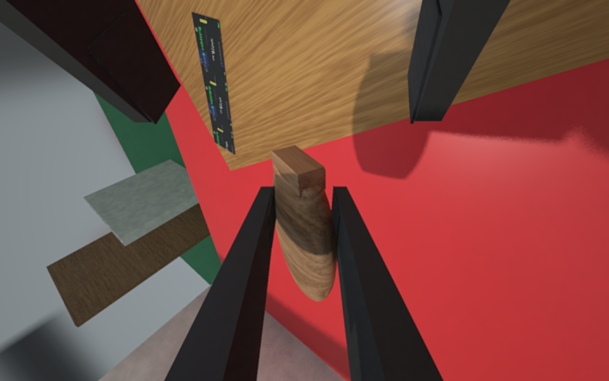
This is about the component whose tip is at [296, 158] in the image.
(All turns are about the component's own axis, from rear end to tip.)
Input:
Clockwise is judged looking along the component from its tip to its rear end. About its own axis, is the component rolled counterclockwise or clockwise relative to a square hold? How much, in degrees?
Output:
counterclockwise, 28°
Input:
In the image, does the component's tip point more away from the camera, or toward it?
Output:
toward
